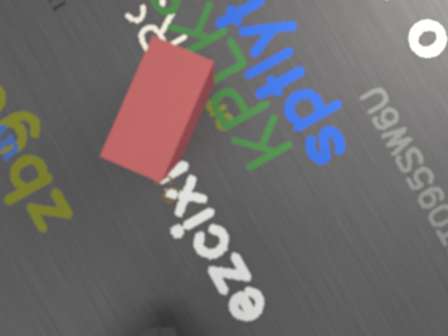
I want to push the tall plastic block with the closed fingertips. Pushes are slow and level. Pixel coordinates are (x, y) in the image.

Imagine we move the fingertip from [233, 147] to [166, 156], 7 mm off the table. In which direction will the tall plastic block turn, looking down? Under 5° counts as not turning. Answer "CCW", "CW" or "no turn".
CW

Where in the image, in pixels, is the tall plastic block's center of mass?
[169, 111]

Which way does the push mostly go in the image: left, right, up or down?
left
